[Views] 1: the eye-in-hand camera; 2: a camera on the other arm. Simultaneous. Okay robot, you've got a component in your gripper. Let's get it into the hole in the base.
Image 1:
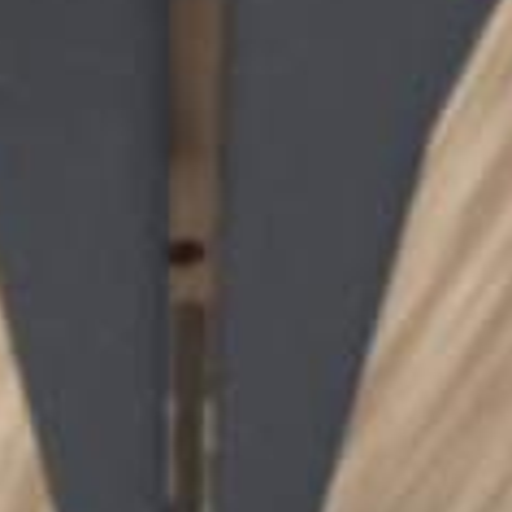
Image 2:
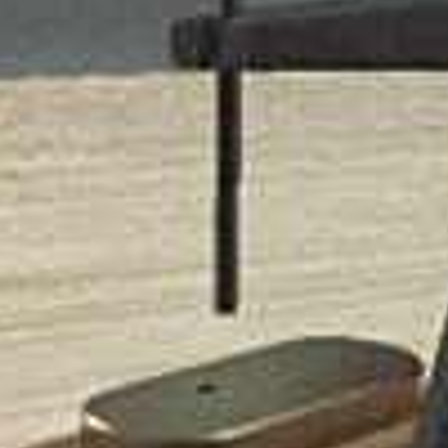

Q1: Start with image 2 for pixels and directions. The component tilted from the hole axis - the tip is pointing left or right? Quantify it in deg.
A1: 2.3° right

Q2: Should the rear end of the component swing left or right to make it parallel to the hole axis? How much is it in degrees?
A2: 2.3° right

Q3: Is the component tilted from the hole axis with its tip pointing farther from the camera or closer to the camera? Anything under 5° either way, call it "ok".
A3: ok

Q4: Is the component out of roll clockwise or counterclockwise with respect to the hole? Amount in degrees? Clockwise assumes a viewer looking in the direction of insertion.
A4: Hard to tell from this view: somewhere between 18.0° clockwise and 16.0° counterclockwise. A closer look or another angle would help.

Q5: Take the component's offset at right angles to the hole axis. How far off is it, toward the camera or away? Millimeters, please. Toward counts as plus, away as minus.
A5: -2.0 mm

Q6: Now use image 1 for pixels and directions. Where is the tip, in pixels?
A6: (190,310)

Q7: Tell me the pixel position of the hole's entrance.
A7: (186,254)

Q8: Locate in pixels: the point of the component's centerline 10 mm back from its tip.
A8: (189,409)

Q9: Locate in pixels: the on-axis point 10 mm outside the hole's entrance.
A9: (191,348)

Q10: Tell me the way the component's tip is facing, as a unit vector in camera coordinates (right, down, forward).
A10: [0.02, -0.87, 0.49]

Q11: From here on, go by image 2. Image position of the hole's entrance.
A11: (207,387)

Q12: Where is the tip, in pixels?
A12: (225,314)

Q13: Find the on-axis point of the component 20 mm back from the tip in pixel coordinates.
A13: (228,136)

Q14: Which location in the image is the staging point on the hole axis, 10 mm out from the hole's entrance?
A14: (211,303)

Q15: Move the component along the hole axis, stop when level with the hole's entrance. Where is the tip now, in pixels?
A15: (221,383)

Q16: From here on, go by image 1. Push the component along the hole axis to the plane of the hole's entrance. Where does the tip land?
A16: (186,232)
